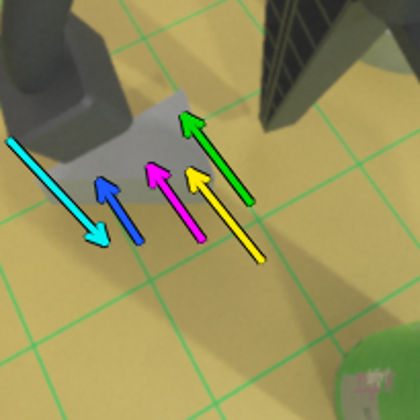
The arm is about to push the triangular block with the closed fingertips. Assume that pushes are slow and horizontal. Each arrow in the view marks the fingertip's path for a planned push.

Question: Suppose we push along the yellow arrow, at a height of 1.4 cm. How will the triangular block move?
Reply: It slides, and turns counterclockwise by about 25° (seen from above).
